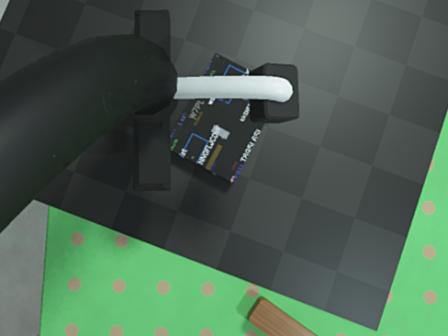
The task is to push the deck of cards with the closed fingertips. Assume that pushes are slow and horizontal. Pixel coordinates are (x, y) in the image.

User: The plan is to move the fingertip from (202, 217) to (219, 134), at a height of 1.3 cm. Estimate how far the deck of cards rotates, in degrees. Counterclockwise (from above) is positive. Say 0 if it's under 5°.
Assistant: 0
